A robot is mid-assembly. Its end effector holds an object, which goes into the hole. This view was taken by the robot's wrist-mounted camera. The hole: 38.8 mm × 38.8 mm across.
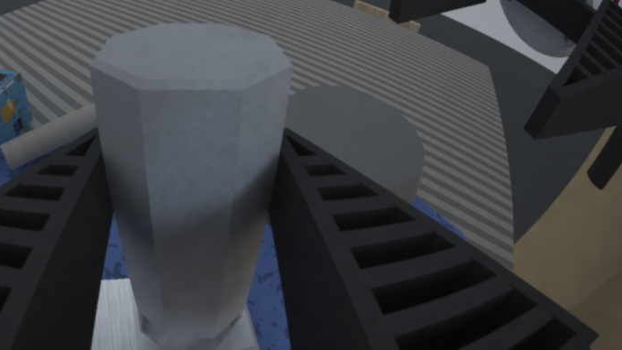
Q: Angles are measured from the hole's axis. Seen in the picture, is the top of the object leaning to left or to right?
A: left

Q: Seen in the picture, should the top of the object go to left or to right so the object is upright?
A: right

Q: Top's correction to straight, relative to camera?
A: 8° toward the camera.

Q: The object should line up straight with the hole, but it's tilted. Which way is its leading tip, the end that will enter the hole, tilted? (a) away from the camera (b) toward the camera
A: b
